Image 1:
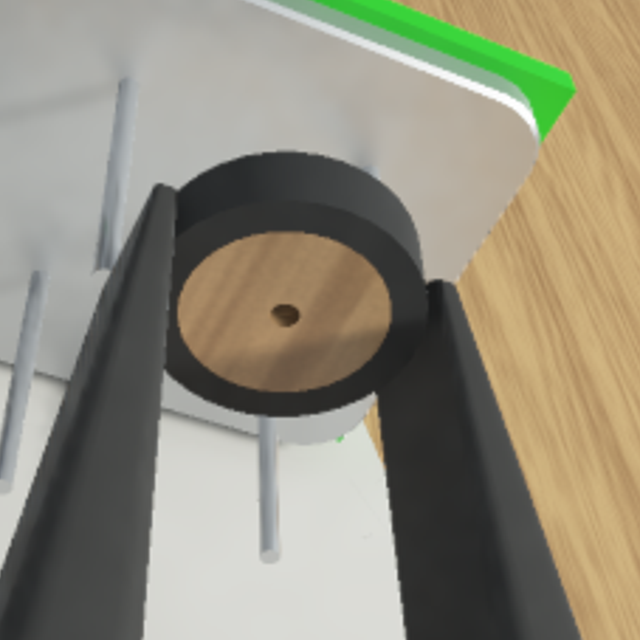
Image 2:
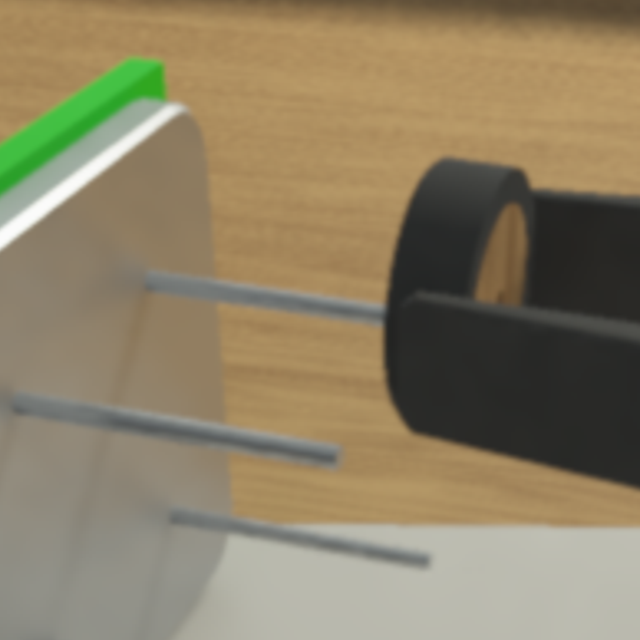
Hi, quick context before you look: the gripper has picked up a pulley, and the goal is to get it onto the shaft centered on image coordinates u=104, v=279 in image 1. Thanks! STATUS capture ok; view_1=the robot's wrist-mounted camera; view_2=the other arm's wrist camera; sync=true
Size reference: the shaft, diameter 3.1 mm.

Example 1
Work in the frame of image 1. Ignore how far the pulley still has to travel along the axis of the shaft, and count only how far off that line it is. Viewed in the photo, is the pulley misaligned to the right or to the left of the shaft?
Right

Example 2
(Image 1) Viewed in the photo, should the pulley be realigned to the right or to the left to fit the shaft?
Left

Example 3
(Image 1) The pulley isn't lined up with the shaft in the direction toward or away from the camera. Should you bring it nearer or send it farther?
Farther

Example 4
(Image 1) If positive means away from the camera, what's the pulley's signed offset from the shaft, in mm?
-8.3 mm
